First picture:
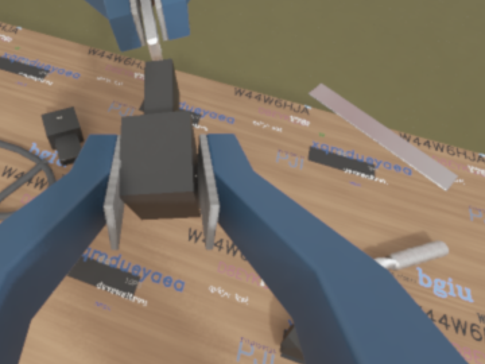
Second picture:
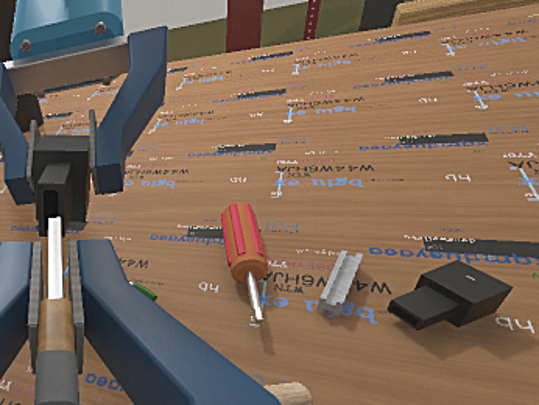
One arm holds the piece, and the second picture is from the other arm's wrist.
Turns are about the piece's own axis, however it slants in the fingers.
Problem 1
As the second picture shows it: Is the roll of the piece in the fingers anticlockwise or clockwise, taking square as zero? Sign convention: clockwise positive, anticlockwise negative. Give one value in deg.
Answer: +10
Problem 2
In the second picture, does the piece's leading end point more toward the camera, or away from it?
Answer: toward
